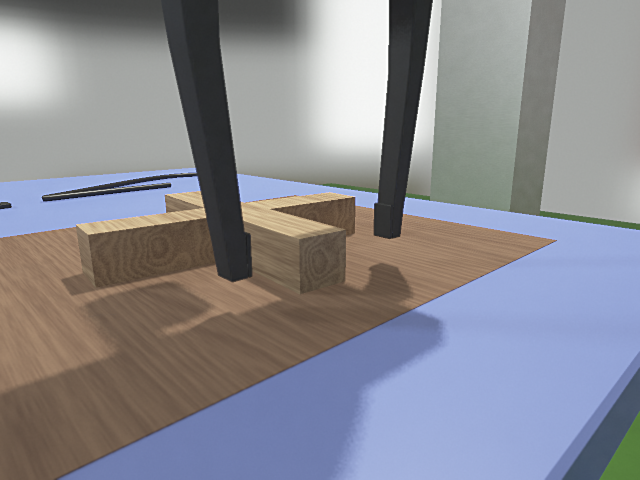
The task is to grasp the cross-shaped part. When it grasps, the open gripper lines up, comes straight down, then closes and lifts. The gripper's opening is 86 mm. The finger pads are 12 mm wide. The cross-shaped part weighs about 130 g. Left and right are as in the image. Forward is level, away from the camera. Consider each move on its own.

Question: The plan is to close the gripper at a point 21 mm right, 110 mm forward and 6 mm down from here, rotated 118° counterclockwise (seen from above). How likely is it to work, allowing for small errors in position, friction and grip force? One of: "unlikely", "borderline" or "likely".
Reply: unlikely

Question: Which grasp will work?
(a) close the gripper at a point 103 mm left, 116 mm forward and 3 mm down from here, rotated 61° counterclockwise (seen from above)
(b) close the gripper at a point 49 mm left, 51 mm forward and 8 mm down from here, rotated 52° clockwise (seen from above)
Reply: (b)

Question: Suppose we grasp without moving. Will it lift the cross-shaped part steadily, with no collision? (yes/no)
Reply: yes

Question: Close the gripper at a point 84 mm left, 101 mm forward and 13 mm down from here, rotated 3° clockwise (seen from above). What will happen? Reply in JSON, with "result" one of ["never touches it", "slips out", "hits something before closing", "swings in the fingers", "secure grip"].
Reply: {"result": "secure grip"}

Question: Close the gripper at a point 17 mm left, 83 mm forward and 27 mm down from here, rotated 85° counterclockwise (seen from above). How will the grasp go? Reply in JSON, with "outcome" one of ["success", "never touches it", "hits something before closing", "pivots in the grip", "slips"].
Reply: {"outcome": "hits something before closing"}

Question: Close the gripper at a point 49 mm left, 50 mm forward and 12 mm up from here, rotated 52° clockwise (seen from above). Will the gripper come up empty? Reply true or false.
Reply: true

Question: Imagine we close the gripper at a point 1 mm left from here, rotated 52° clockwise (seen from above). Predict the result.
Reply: It slips out as the fingers close.

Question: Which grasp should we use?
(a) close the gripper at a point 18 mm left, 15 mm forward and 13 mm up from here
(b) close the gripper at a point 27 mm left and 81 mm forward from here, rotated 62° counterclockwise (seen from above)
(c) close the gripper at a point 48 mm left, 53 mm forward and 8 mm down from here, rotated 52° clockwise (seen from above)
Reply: (c)

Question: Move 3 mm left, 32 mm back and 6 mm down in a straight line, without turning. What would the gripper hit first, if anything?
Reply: Nothing

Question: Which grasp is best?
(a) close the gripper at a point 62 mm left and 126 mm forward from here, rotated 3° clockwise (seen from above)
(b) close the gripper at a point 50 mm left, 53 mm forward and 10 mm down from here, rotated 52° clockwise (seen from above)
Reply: (b)
